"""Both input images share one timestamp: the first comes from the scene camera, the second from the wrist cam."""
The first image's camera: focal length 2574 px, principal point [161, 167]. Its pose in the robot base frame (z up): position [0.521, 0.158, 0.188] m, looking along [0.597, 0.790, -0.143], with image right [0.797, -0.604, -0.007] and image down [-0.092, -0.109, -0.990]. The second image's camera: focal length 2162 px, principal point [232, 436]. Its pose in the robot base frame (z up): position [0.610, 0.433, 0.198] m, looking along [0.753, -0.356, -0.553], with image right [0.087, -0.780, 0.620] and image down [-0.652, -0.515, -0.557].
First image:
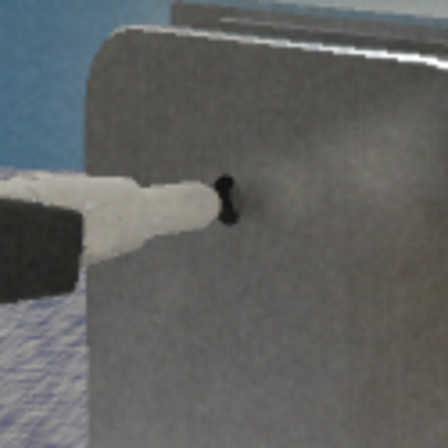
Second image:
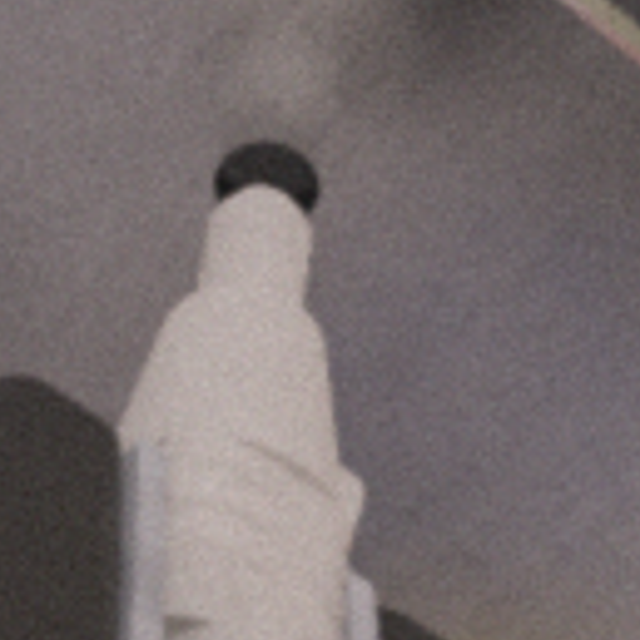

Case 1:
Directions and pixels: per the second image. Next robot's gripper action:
It's lined up and straight, so guide it straight in.
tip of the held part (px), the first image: [211, 203]
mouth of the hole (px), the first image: [227, 200]
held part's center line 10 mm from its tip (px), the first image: [143, 212]
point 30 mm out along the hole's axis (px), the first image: [18, 227]
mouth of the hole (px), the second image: [266, 186]
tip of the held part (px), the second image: [261, 213]
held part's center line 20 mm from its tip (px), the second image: [227, 451]
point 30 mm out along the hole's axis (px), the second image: [217, 560]
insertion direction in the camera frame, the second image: [0.09, -0.65, 0.75]
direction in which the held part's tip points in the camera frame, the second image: [0.09, -0.65, 0.75]
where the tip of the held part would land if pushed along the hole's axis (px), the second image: [265, 188]
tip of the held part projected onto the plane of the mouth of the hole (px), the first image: [227, 201]
